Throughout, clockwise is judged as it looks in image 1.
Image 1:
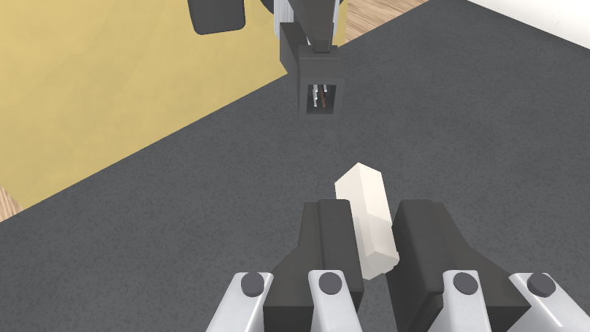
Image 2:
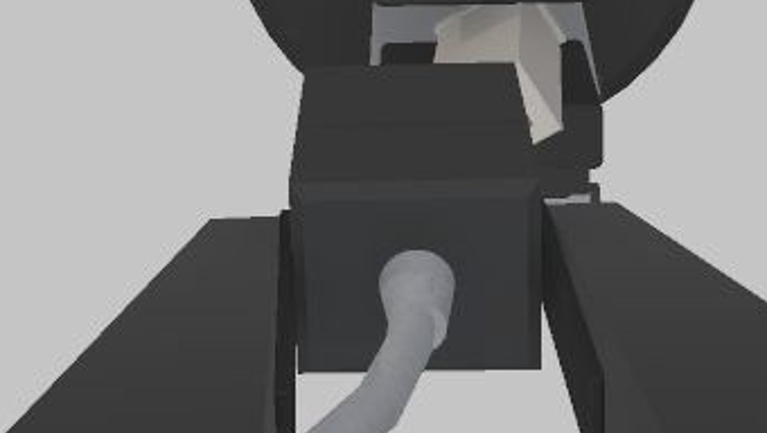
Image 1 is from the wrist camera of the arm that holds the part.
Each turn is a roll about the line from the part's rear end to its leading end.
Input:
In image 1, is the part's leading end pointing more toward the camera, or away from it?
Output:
Away
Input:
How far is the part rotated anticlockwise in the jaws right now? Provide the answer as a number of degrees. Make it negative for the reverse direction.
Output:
-31
